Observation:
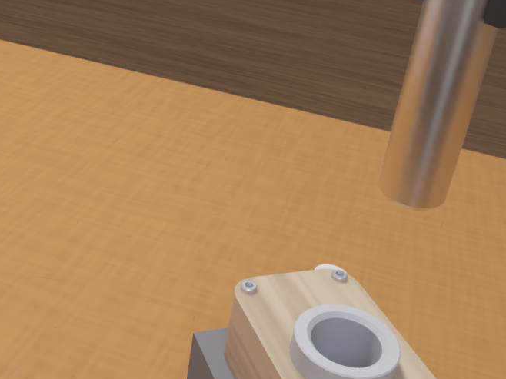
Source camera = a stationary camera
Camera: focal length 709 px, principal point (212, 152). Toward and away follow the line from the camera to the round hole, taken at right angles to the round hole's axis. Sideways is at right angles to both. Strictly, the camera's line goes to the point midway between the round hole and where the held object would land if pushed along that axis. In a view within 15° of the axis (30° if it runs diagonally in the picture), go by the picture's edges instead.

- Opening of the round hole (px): (347, 338)
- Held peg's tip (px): (409, 196)
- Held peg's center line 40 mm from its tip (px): (450, 51)
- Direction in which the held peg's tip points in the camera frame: [-0.11, 0.88, 0.46]
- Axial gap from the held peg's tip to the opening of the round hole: 44.3 mm
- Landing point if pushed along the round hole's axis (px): (371, 327)
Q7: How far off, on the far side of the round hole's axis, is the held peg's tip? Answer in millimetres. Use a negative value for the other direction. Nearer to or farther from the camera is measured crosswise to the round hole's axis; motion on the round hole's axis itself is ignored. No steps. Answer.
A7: 7.9
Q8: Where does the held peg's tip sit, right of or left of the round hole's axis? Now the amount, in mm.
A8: Right, 5.7 mm
